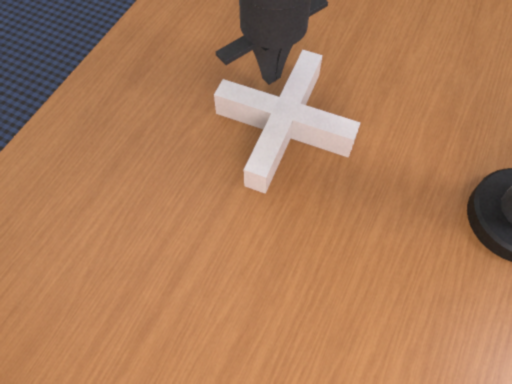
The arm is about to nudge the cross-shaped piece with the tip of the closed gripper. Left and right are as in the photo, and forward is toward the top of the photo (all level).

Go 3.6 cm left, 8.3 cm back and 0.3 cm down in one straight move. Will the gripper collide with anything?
Yes.
